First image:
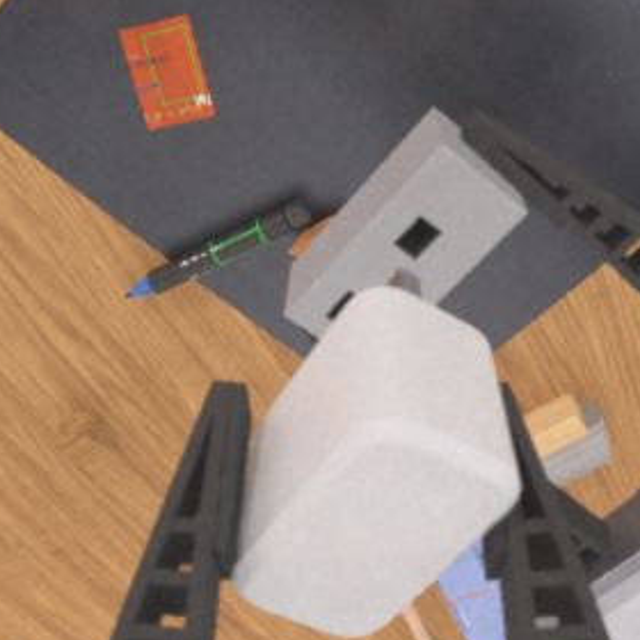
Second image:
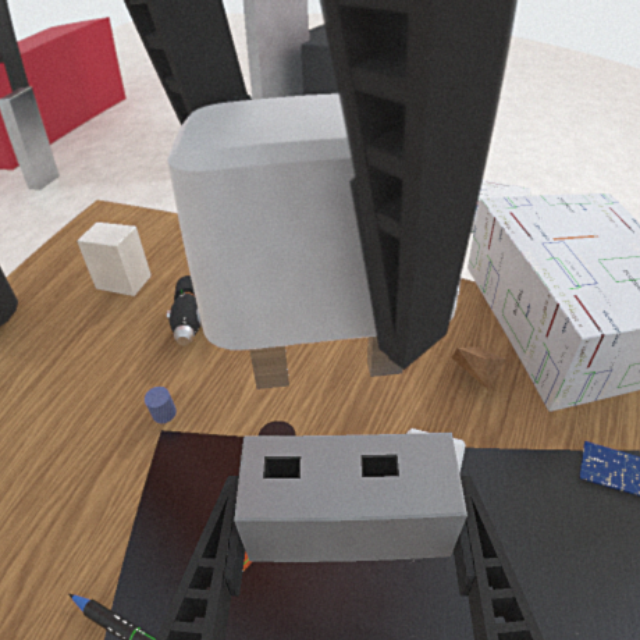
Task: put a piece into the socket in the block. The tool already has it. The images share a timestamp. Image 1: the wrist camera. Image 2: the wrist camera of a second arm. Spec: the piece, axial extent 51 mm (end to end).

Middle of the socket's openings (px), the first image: (382, 275)
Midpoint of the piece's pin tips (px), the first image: (364, 329)
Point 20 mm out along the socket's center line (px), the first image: (384, 330)
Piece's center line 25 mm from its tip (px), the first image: (366, 422)
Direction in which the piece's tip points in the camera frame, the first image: [-0.01, -0.46, 0.89]
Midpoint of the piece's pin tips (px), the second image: (329, 375)
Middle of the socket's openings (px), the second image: (330, 466)
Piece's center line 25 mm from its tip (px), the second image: (325, 269)
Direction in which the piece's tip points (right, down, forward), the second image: [0.00, 0.69, 0.72]
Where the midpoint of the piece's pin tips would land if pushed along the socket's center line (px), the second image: (331, 449)
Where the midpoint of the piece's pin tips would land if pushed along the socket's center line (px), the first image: (364, 261)
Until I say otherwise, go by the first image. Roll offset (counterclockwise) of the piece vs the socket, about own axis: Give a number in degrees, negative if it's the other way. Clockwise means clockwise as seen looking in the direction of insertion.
+7.3
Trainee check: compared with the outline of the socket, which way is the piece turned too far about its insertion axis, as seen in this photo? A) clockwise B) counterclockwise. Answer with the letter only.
B
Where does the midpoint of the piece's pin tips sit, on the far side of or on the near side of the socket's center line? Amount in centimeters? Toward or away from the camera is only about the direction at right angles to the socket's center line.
0.33 cm to the near side
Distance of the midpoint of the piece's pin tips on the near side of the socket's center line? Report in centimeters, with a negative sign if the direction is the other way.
+0.33
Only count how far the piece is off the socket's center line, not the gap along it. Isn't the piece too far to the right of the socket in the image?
No
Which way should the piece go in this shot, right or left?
It should go right.
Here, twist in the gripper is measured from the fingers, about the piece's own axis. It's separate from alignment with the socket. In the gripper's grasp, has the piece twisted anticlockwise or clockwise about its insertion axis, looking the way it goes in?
Clockwise
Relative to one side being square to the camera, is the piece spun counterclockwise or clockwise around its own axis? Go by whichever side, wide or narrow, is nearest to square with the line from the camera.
Clockwise
